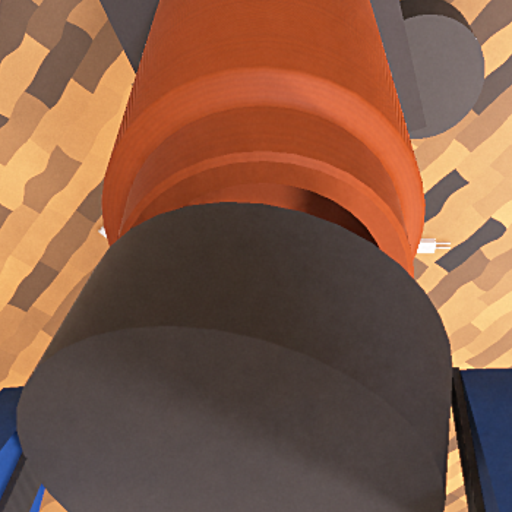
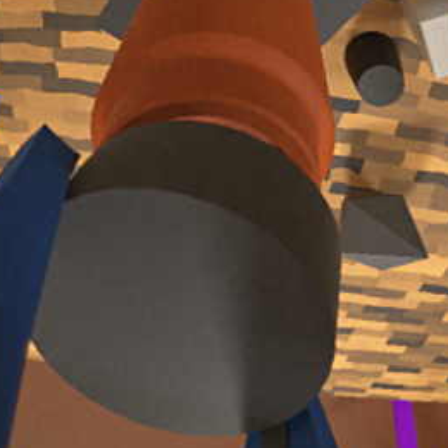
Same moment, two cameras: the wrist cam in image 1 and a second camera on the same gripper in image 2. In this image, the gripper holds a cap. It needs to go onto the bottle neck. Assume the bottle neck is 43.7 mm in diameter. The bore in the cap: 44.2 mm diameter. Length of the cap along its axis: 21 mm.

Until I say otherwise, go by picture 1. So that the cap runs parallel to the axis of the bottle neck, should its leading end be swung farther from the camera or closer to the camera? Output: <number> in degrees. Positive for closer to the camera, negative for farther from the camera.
-2
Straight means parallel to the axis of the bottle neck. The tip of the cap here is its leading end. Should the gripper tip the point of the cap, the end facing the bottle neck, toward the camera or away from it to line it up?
Away from it
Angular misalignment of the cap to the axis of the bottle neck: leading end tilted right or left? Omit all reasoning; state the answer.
right
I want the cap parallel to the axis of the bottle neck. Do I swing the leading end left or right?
left
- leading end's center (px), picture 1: (265, 360)
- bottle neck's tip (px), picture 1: (264, 293)
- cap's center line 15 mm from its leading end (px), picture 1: (238, 448)
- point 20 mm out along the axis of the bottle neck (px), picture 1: (264, 391)
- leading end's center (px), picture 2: (197, 251)
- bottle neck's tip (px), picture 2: (204, 196)
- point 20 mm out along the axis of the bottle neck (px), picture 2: (195, 276)
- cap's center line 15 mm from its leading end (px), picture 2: (174, 310)
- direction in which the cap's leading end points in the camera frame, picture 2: [0.20, -0.60, 0.78]
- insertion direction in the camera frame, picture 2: [0.06, -0.73, 0.69]
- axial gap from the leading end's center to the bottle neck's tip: 14 mm
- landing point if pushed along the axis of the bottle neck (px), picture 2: (204, 197)
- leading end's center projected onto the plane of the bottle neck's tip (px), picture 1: (265, 294)
